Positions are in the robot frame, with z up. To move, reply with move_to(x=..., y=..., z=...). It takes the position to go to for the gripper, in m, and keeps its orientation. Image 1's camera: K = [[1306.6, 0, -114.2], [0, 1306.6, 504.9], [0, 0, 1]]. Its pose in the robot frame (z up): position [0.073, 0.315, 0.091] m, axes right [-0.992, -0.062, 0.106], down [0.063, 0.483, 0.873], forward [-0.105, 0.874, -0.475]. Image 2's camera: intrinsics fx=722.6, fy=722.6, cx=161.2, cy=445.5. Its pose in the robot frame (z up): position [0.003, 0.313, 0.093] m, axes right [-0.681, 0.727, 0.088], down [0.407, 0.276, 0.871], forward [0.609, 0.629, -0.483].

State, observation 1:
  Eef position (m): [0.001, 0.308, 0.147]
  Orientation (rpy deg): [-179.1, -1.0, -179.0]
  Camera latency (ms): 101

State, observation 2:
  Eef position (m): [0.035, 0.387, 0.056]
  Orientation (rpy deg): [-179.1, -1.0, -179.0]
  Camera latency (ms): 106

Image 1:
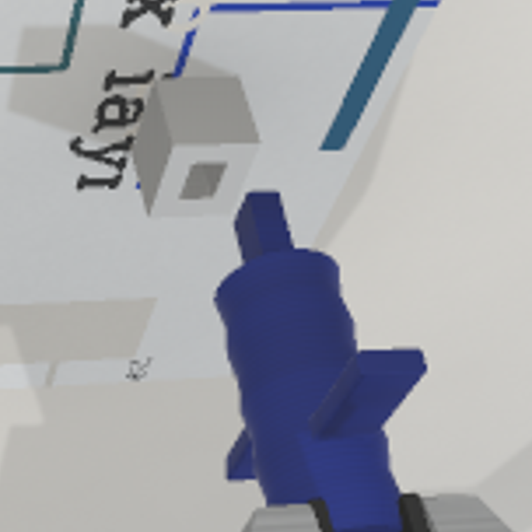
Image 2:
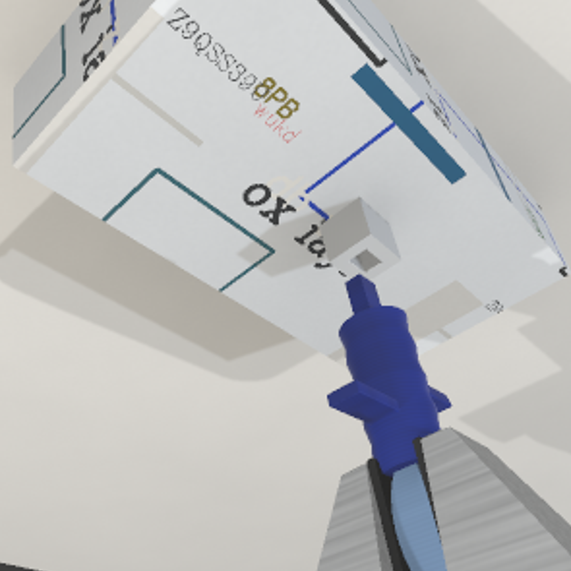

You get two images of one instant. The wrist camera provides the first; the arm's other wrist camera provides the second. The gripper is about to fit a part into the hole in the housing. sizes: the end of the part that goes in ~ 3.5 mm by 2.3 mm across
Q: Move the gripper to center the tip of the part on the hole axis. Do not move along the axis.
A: move_to(x=0.036, y=0.392, z=0.056)
